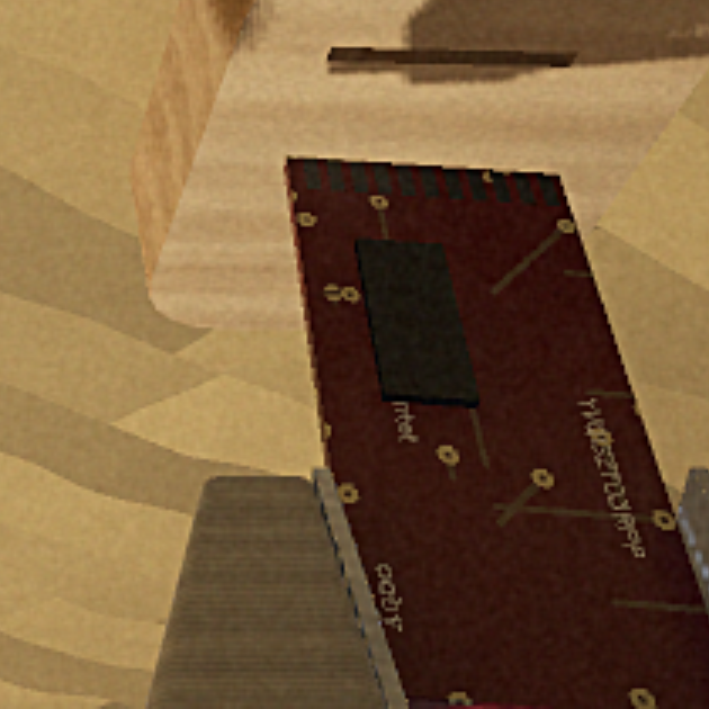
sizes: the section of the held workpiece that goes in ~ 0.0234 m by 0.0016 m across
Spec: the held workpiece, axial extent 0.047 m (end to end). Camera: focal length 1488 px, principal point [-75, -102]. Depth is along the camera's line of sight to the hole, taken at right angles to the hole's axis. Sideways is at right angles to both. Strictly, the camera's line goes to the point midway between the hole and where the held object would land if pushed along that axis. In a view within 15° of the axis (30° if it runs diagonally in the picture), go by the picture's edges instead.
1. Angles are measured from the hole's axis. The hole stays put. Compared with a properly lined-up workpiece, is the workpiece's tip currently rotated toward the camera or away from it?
The tip is rotated 11° away from the camera.

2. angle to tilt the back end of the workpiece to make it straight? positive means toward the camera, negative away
-11°

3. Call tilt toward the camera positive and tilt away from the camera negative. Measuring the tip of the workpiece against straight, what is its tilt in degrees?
-11°

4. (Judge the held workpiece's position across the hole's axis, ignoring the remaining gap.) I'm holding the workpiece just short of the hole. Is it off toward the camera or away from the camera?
It's off toward the camera.

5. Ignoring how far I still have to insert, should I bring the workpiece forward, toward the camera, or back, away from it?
I should bring it back.

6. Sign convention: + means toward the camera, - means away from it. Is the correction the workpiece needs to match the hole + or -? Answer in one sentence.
The correction is -.

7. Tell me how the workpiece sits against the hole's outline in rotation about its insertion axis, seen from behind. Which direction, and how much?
Counterclockwise, 5 degrees

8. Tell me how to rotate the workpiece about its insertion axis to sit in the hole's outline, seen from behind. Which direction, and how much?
Clockwise, 5 degrees

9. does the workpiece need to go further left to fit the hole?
no

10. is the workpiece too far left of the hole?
yes

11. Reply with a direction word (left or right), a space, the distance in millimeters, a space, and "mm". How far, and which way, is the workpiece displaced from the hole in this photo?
left 6 mm

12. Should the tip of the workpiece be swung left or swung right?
It should be swung left.
